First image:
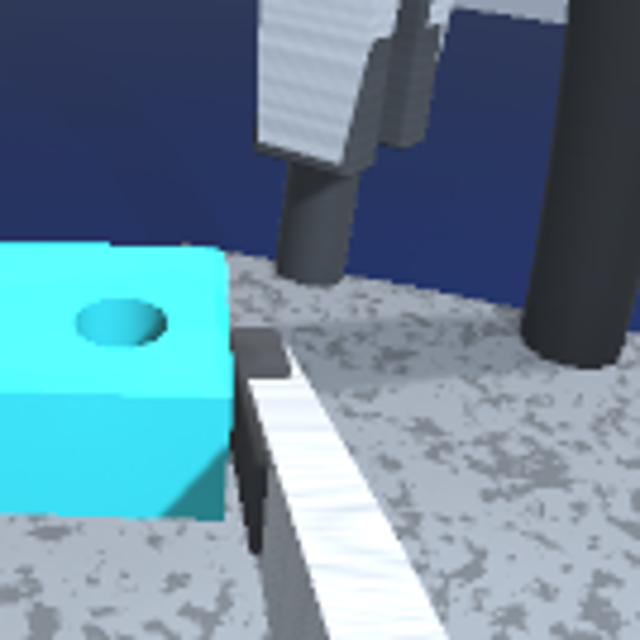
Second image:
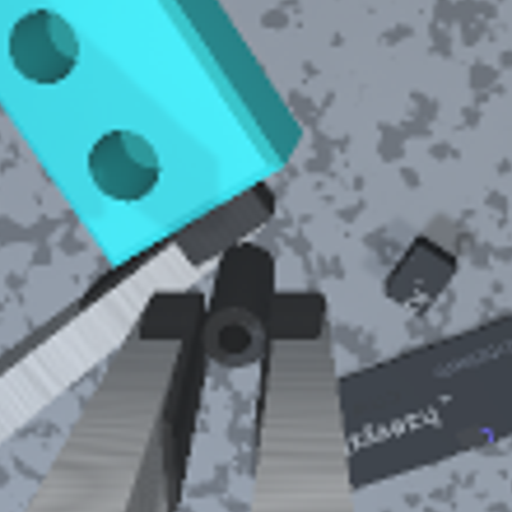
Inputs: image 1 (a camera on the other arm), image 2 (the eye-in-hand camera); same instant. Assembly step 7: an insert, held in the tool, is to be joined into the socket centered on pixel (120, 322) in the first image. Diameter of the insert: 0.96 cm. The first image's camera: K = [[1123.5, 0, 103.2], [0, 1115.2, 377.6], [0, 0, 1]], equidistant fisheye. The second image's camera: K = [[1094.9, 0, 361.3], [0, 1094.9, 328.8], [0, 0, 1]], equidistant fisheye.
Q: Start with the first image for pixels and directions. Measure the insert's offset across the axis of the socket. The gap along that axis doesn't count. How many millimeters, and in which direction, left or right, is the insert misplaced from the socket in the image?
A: 24.7 mm, right

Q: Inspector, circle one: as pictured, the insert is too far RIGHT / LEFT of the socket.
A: Right

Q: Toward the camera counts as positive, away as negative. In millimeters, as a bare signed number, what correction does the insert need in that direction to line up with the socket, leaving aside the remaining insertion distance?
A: 10.4

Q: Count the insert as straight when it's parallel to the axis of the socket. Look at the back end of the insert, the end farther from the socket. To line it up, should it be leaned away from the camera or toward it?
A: Toward it

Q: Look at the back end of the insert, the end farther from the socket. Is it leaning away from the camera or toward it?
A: Away
